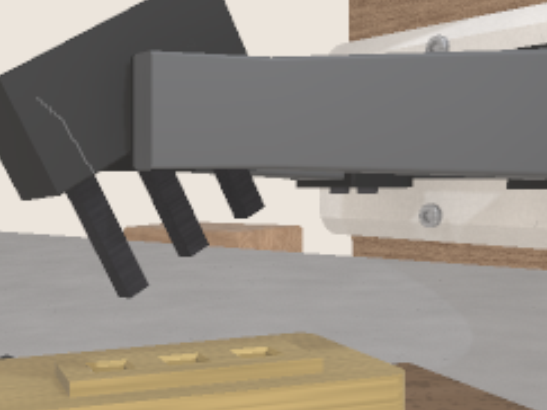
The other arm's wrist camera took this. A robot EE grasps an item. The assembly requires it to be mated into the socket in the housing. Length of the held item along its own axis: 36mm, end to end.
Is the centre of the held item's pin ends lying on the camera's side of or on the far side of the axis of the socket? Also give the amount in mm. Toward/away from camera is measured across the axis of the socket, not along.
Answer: camera's side, 3.5 mm

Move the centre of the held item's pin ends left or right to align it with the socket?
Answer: left

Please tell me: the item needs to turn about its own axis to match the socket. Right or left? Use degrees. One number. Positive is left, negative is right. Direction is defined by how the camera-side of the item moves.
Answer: +17.2

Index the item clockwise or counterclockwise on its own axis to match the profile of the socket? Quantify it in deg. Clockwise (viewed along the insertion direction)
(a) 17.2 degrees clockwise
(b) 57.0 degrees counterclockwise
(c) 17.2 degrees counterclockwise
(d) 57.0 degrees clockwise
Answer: a

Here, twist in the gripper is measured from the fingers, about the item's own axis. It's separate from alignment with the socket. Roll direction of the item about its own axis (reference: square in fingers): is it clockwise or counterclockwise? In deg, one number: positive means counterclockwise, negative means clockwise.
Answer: +1.1

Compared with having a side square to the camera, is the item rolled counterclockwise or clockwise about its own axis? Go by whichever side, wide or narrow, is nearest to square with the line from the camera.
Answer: counterclockwise

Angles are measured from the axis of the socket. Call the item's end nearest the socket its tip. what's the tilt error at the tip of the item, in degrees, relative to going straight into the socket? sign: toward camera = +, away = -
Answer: -11.2°
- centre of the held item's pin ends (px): (193, 250)
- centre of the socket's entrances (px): (184, 358)
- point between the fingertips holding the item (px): (106, 116)
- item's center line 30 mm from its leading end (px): (106, 68)
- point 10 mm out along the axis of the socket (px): (181, 296)
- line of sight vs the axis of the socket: 77.3 degrees
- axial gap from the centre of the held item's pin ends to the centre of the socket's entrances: 17.5 mm
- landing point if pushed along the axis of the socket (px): (198, 363)
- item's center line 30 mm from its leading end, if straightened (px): (186, 47)
